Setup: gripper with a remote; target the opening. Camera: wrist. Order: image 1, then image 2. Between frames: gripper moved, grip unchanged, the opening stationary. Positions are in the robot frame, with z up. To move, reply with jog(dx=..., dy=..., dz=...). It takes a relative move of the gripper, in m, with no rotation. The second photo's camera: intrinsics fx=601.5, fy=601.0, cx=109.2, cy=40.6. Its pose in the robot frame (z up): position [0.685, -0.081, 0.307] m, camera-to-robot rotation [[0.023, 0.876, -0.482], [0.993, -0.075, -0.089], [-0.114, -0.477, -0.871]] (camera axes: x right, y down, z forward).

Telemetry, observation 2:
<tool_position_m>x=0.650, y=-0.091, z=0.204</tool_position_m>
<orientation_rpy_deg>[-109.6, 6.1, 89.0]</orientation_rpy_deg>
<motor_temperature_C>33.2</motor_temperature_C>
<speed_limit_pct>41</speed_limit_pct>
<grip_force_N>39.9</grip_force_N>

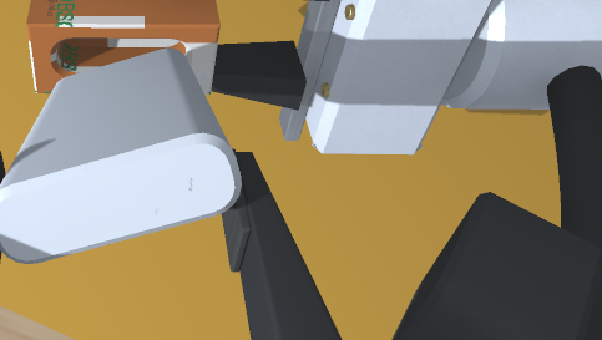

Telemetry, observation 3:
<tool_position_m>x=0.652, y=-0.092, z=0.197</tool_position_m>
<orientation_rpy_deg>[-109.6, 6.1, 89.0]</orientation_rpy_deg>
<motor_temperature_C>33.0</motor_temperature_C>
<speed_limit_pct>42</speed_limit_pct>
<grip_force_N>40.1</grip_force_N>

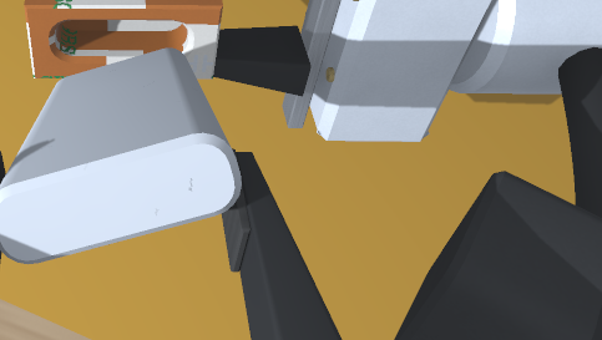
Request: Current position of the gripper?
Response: x=0.652, y=-0.092, z=0.197
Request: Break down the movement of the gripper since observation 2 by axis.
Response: x=0.002, y=-0.001, z=-0.007
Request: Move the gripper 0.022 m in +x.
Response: jog(dx=0.022, dy=0.000, dz=0.000)
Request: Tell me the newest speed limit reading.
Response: 42%
